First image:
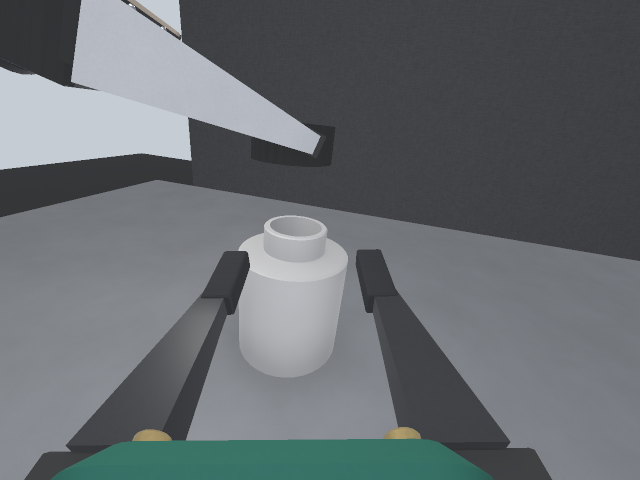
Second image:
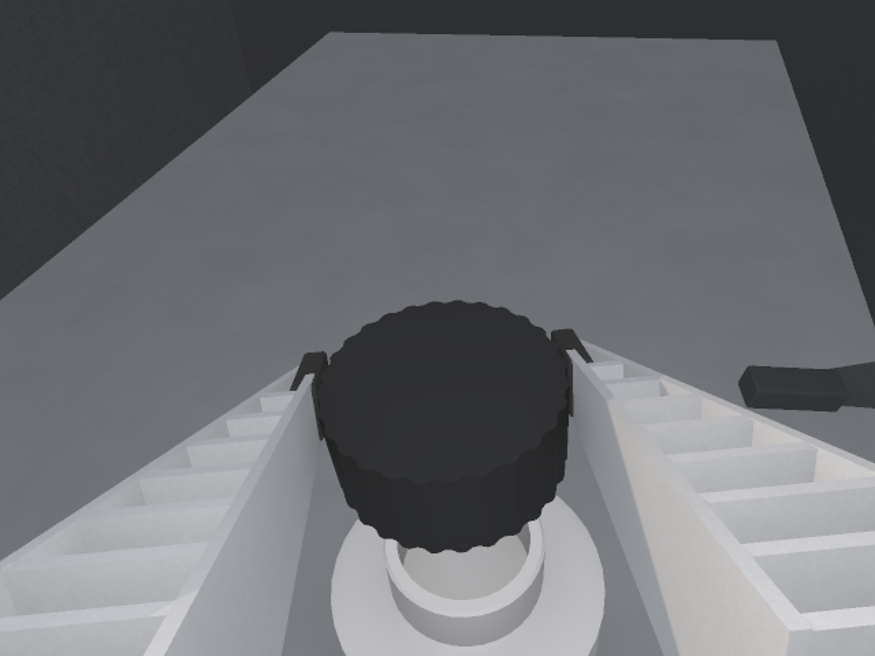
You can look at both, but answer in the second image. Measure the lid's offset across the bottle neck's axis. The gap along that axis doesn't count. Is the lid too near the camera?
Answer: Yes
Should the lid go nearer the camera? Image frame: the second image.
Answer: No
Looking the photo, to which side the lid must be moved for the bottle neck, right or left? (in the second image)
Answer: Right
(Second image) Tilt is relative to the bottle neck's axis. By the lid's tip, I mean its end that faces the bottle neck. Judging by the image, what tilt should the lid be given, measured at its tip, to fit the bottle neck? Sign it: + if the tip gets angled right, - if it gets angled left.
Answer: -2°
